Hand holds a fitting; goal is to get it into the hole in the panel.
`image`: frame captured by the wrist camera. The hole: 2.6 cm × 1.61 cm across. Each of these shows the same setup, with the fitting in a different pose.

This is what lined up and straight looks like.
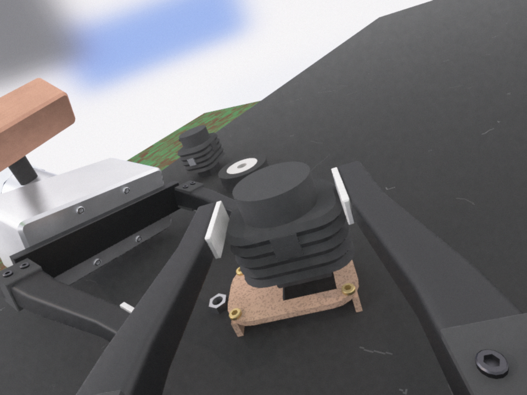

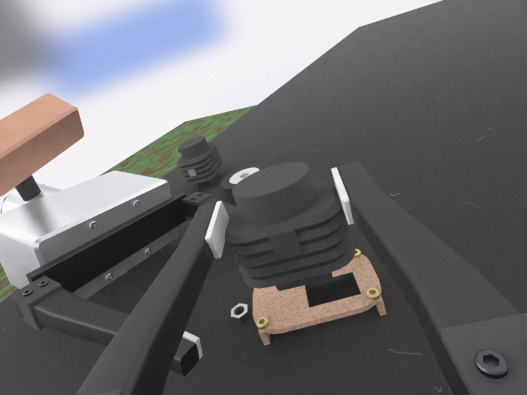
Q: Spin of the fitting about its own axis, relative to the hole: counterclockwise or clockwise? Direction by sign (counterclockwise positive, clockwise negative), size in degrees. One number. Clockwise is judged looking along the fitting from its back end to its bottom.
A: -4

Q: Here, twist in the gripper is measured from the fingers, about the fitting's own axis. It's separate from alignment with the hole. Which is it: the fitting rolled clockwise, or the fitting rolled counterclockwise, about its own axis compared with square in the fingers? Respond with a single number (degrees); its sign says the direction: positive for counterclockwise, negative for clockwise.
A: 0

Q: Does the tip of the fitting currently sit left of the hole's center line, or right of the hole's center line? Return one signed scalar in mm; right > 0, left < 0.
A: -10.1

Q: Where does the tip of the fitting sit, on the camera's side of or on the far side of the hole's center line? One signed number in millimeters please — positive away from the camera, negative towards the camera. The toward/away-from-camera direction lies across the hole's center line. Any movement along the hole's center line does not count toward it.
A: -4.4

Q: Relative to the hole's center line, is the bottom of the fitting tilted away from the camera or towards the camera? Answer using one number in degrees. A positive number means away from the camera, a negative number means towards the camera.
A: -4
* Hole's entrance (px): [331, 289]

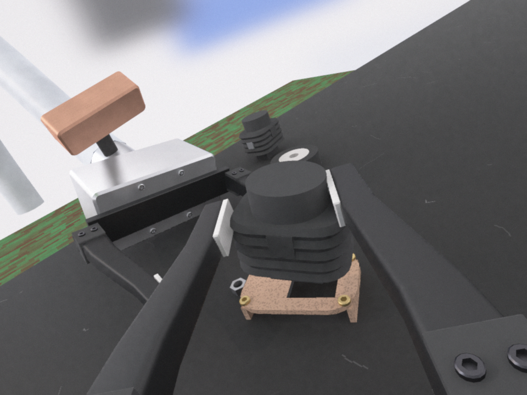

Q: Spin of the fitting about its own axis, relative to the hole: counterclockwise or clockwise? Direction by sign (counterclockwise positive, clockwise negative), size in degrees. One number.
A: 0

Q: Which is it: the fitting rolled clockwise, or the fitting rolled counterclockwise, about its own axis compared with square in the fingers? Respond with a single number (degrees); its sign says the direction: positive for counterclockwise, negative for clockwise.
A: -16

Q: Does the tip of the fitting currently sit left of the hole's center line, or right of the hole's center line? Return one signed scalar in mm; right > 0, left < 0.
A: -3.4

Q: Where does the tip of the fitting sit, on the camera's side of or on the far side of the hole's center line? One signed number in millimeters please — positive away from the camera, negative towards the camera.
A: -8.3

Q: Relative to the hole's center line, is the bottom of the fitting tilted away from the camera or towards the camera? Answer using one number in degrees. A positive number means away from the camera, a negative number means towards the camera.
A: 4
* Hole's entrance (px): [312, 286]

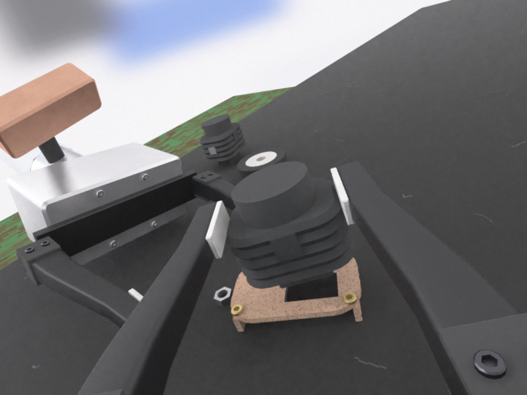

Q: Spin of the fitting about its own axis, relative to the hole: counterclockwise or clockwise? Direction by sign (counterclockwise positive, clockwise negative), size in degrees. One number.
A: 6

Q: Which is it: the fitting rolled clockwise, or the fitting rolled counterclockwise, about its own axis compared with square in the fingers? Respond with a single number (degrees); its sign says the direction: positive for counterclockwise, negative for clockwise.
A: 0

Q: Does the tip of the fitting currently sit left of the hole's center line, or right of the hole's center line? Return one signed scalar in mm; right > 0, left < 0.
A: 0.0

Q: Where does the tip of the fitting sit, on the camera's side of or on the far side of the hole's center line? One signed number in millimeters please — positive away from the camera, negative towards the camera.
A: -0.1

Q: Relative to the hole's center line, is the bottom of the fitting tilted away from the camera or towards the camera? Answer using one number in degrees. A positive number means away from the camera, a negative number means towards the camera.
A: -1
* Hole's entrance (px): [311, 287]
